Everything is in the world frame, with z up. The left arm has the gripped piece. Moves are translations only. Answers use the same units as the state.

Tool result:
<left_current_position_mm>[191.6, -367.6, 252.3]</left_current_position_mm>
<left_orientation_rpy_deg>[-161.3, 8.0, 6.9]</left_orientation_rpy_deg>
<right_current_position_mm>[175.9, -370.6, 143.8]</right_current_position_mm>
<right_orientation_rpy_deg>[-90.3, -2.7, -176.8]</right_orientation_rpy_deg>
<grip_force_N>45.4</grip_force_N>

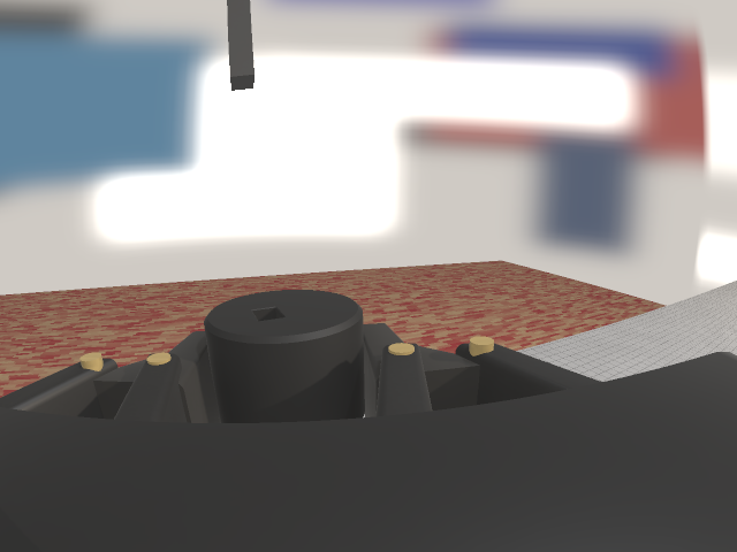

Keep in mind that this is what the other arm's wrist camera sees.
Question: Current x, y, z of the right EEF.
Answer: [175.9, -370.6, 143.8]
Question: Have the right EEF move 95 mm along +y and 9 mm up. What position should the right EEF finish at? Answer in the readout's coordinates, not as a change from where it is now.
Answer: [175.9, -275.6, 152.8]
